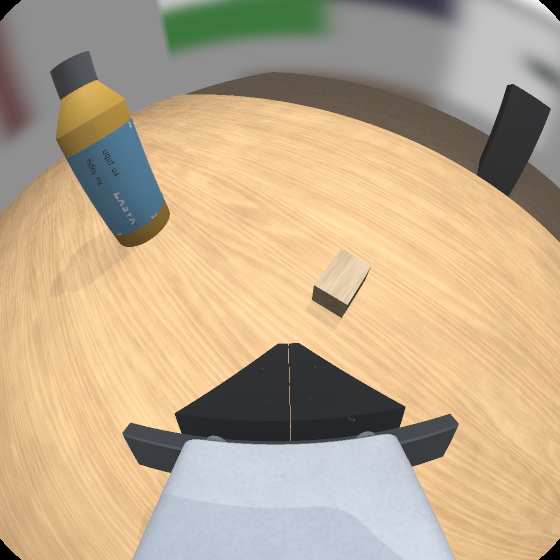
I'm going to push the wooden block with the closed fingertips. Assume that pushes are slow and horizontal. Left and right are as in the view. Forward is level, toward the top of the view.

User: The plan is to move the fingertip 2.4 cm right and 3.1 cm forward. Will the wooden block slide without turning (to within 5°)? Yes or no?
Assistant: Yes

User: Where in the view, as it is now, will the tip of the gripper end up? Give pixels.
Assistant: [331, 297]

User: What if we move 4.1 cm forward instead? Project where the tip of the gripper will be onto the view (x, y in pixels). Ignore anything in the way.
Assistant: [287, 284]

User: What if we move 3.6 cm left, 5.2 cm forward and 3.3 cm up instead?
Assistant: [213, 230]

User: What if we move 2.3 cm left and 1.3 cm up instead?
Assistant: [236, 348]
